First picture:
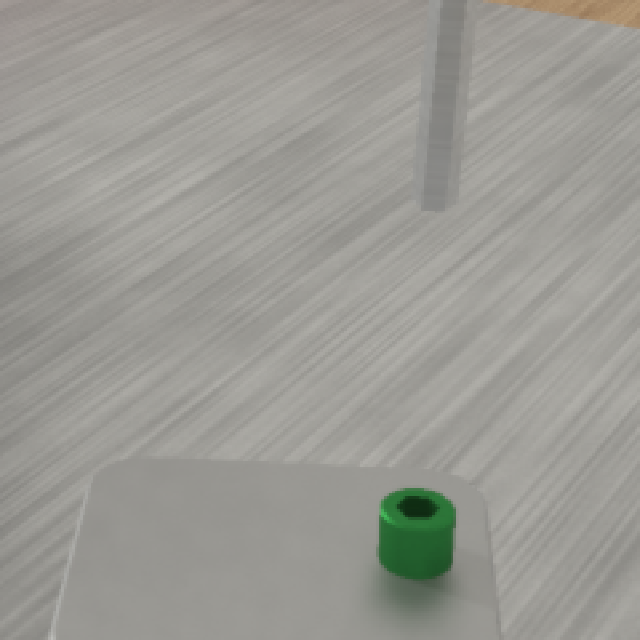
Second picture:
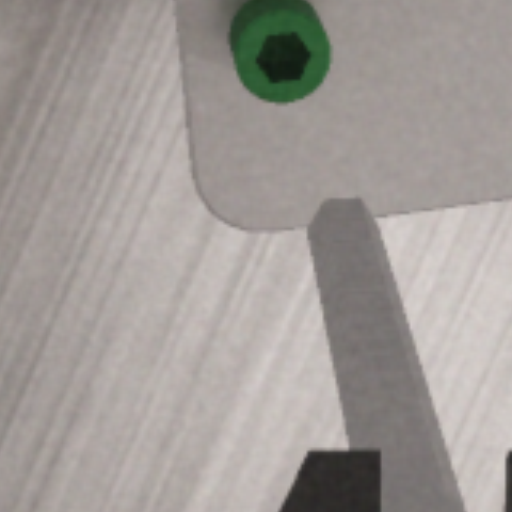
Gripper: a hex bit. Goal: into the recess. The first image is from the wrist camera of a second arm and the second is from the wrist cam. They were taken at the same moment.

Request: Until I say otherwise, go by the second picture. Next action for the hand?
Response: Swing the hex bit's back end 2 degrees right, pivoting on its tip. Twist it 4 degrees counterclockwise, as seen from its back end. Then slide it straight in.
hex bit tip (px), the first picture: (433, 203)
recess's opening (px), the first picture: (418, 507)
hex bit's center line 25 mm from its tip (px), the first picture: (451, 25)
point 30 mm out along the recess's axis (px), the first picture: (427, 319)
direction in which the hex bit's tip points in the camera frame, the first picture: [-0.04, 0.92, 0.39]
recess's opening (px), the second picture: (283, 57)
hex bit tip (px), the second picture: (342, 226)
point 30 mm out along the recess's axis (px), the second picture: (317, 154)
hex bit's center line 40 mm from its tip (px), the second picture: (405, 478)
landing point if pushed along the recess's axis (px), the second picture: (283, 57)
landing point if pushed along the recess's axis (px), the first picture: (418, 507)
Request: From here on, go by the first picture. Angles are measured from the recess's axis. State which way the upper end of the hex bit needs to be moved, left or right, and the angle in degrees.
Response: Left, 2 degrees
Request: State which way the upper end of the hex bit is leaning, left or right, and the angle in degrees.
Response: Right, 2 degrees
